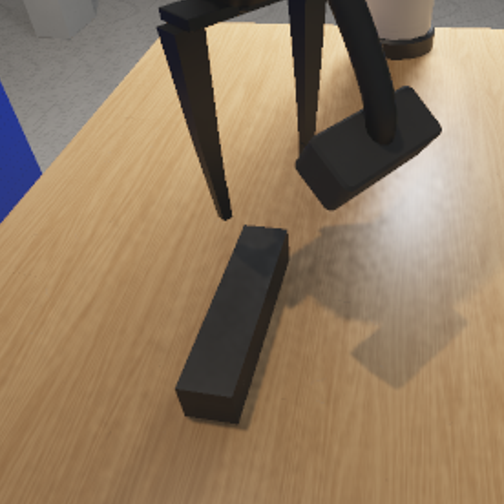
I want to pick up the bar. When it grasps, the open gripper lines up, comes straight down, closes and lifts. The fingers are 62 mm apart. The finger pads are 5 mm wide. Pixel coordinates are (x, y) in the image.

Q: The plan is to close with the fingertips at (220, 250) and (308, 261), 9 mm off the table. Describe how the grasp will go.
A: It's held firmly, and lifts cleanly.
